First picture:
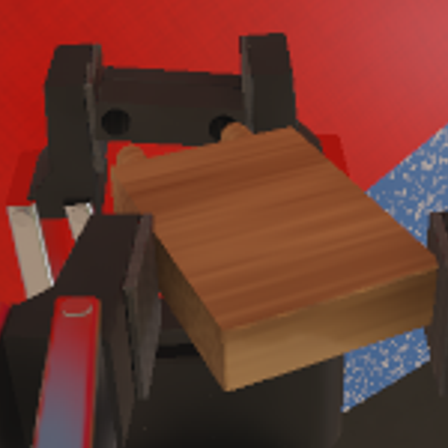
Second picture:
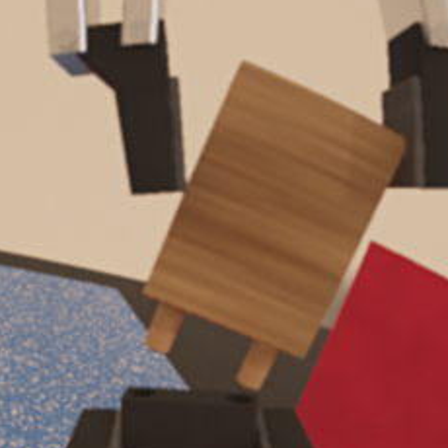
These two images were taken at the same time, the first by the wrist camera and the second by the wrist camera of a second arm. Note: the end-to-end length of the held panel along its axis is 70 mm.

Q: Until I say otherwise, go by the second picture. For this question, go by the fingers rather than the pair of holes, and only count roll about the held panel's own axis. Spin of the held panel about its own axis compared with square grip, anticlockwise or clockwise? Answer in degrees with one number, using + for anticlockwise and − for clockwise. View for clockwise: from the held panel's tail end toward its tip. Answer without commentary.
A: -0.9
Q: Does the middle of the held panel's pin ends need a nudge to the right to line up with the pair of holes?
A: No
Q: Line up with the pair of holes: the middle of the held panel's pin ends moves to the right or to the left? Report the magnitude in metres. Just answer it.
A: Left, 0.003 m
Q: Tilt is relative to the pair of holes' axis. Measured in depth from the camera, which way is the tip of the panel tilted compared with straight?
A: Away from the camera
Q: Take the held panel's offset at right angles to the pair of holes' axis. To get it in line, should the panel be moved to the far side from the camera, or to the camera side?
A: To the far side from the camera, 1 mm.
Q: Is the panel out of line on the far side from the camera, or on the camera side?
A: On the camera side, 1 mm.
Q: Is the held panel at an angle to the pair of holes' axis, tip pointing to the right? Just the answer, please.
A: No
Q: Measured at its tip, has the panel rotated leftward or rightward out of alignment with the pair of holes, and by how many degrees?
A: Leftward, 21.4°
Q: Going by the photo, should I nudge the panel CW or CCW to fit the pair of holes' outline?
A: Nudge it 6.6° CW.
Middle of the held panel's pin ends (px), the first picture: (181, 145)
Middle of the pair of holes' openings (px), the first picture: (169, 125)
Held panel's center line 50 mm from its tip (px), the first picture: (283, 264)
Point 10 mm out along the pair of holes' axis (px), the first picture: (169, 144)
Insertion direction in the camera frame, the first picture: [-0.09, -0.49, 0.87]
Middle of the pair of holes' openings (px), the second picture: (190, 395)
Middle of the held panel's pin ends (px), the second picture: (202, 366)
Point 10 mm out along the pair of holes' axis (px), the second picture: (191, 357)
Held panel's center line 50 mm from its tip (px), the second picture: (288, 177)
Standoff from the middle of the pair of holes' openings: 0.008 m
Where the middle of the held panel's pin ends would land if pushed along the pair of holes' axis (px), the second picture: (201, 397)
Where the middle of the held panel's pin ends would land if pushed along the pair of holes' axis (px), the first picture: (181, 130)
